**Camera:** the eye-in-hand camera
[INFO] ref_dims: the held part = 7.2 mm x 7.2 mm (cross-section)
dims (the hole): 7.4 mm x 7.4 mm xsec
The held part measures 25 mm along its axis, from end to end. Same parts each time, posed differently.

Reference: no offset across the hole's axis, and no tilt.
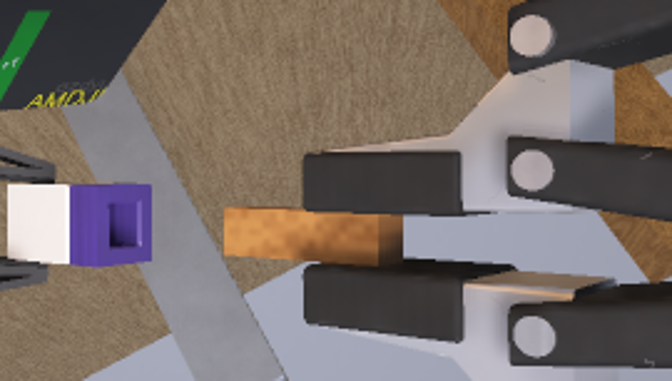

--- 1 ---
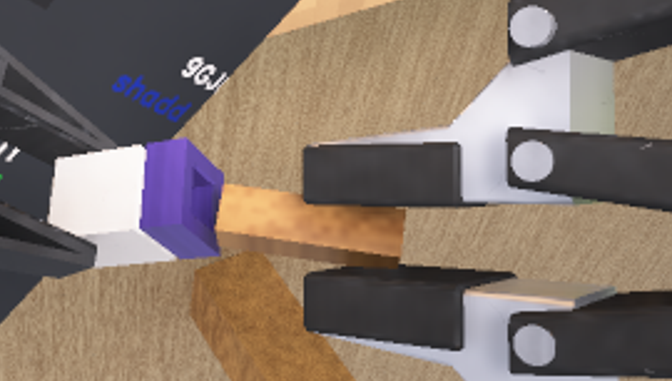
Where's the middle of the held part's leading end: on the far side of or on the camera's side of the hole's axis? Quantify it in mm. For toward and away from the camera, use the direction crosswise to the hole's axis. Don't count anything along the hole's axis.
camera's side, 2 mm
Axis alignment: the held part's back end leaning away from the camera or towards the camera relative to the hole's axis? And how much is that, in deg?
away, 15°
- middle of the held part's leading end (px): (221, 215)
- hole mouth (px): (203, 197)
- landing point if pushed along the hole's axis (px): (201, 217)
